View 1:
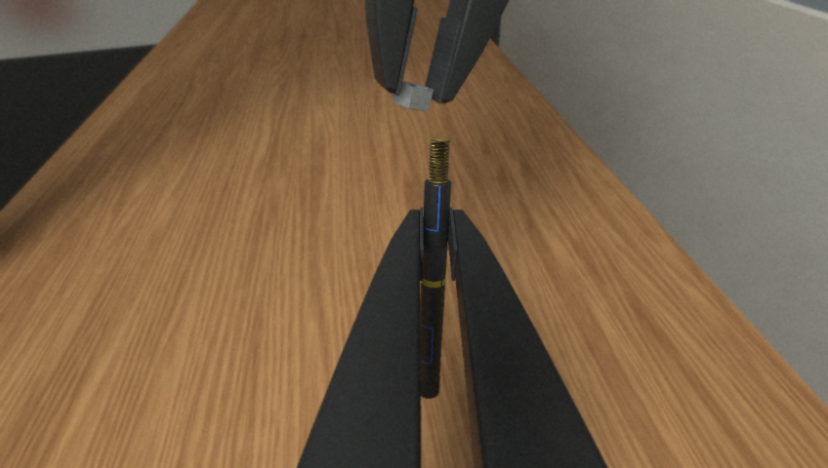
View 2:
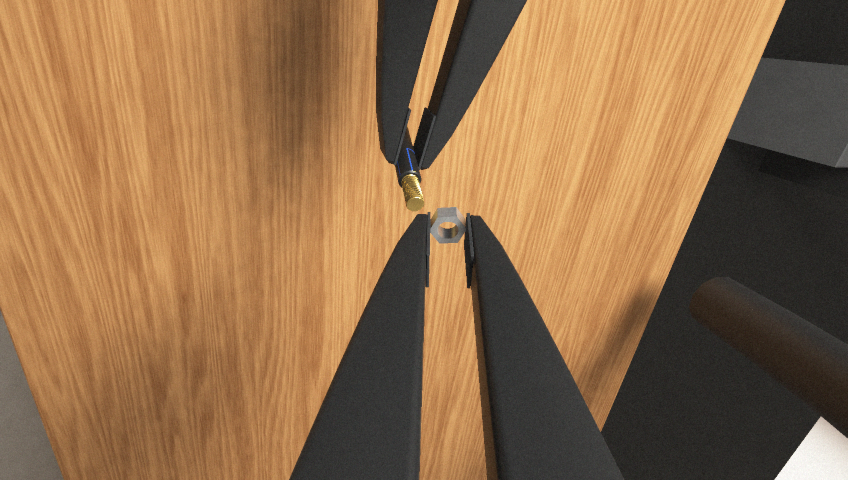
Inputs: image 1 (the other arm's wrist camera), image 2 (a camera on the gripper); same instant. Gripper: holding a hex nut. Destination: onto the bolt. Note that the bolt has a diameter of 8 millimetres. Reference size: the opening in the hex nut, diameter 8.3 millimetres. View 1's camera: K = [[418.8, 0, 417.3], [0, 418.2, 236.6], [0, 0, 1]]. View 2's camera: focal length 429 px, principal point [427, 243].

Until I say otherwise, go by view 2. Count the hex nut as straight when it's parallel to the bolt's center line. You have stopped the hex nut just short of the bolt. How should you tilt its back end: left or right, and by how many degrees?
Right, 9°
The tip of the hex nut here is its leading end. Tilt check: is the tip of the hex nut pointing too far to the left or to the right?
right
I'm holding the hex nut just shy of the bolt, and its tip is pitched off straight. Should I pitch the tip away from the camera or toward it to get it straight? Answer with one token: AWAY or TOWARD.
TOWARD
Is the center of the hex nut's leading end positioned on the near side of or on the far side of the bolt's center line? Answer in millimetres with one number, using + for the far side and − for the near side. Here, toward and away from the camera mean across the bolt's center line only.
3
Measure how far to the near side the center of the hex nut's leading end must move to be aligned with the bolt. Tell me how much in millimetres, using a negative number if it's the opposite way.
3
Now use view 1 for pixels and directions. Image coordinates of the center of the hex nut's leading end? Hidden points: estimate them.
[411, 105]
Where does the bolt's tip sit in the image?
[439, 137]
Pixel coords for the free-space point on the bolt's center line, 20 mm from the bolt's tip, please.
[442, 79]
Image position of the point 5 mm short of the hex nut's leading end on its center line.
[414, 91]
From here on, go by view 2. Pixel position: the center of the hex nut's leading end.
[447, 220]
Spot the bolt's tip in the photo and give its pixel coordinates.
[415, 204]
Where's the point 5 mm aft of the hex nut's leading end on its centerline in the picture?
[447, 227]
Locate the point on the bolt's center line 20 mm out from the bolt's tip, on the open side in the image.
[423, 237]
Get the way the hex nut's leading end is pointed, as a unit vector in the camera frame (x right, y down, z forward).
[0.02, -0.62, 0.78]
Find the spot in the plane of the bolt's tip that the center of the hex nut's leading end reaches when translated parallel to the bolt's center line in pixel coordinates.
[442, 202]
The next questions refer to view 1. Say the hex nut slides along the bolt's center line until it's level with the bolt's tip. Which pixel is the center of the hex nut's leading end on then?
[410, 138]
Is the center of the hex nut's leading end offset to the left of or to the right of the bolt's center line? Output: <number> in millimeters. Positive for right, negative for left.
-11
